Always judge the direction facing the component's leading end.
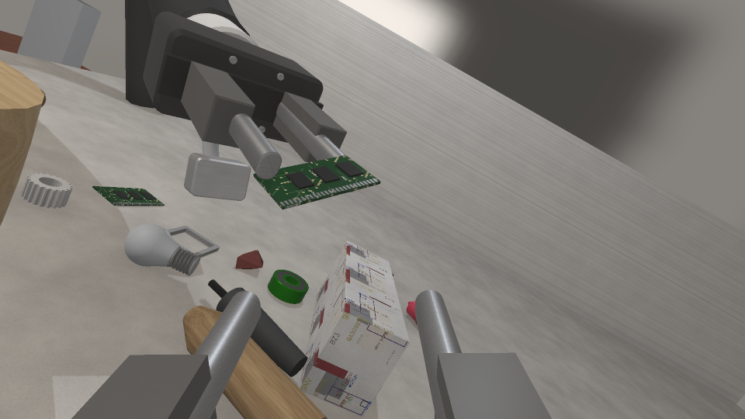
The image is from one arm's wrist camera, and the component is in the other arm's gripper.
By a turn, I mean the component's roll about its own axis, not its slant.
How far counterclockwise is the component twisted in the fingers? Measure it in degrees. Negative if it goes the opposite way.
21
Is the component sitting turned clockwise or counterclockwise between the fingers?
Counterclockwise
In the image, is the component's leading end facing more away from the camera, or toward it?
Toward
